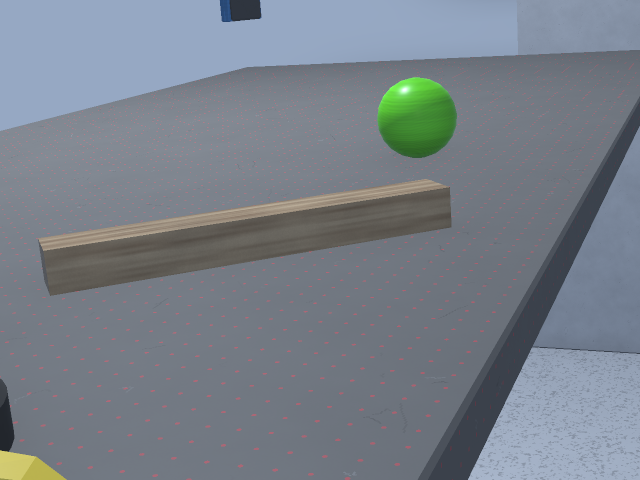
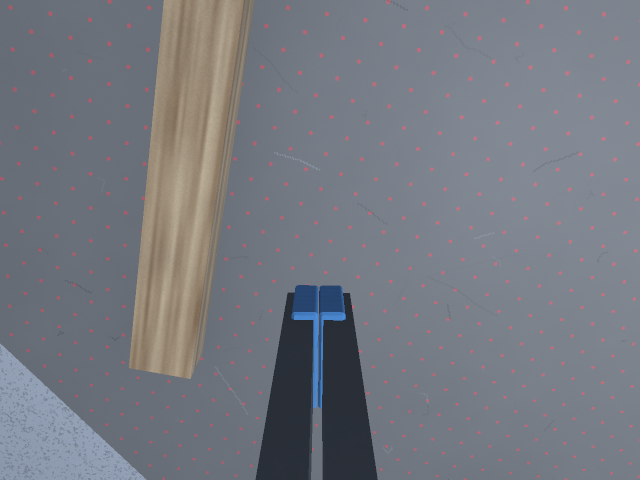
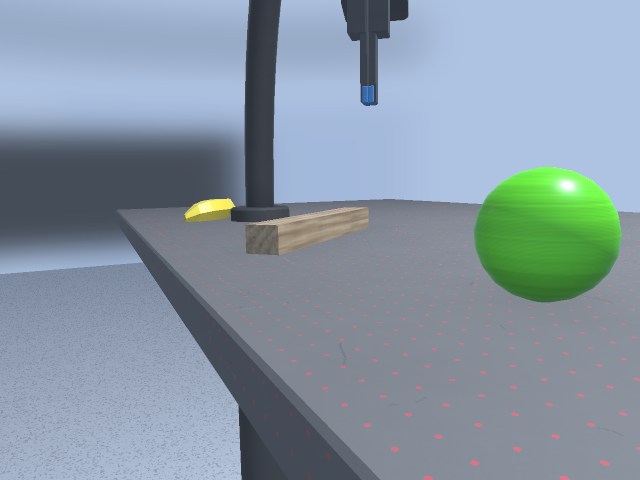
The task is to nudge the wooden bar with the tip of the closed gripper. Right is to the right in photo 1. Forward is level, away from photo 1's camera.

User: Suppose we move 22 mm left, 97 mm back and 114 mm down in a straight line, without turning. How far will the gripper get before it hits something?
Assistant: About 139 mm
